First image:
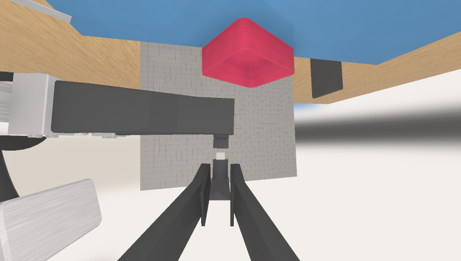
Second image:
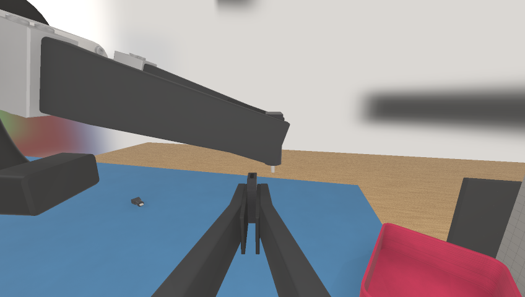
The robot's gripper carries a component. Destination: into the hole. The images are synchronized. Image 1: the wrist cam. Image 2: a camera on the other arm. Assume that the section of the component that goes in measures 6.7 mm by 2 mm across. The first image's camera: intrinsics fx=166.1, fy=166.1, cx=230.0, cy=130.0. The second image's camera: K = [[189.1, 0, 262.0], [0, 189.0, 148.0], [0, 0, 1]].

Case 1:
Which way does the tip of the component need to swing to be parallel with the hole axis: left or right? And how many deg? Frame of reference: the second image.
right, 0.2°
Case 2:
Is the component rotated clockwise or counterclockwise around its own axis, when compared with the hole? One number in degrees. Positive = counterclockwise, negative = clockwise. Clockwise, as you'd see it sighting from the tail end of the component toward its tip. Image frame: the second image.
+0.1
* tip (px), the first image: [220, 152]
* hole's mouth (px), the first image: [220, 148]
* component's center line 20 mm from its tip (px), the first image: [220, 179]
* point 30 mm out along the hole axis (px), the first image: [219, 193]
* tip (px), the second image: [272, 170]
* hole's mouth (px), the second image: [252, 175]
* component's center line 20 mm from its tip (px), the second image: [273, 137]
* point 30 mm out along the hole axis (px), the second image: [251, 126]
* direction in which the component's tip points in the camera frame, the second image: [0.00, 0.96, 0.27]
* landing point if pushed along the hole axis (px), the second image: [272, 176]
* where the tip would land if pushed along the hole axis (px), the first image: [220, 147]
